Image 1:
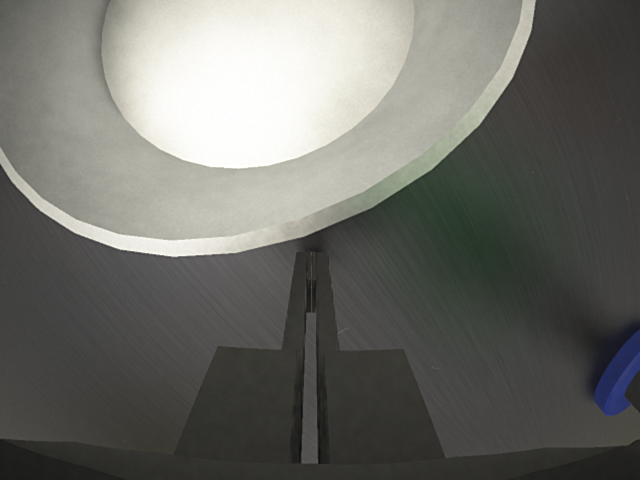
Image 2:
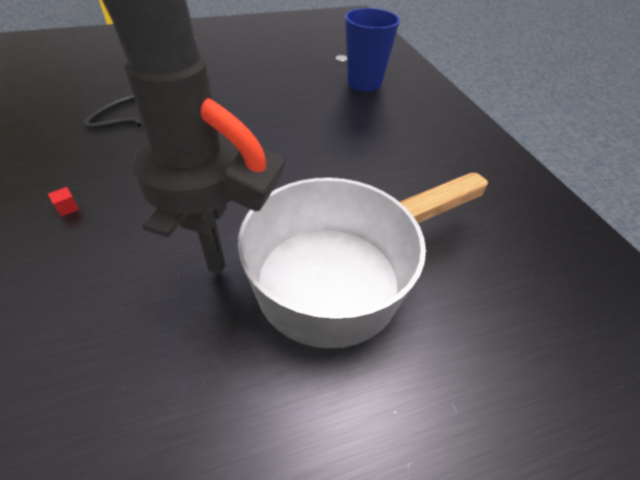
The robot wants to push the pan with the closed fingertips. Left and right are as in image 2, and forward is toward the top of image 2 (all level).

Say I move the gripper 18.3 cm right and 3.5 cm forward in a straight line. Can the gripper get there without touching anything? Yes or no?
No
